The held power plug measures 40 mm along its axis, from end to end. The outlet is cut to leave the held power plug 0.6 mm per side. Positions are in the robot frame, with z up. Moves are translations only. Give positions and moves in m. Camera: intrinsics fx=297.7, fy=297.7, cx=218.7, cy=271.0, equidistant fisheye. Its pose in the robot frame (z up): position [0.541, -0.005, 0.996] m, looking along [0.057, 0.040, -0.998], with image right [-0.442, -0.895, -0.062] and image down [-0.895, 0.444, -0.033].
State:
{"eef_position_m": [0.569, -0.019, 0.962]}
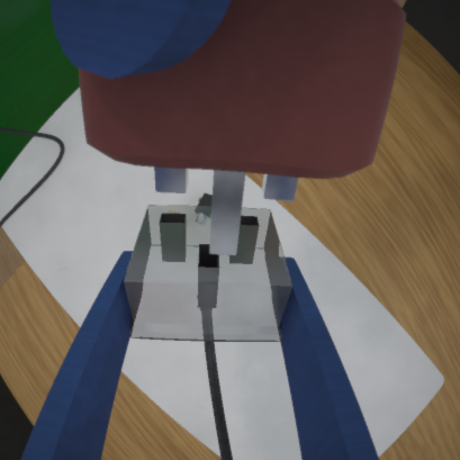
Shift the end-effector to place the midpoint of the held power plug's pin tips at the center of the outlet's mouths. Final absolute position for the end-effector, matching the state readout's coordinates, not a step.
[0.572, -0.014, 0.934]
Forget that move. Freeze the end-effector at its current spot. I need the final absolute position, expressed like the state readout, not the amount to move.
[0.569, -0.019, 0.962]
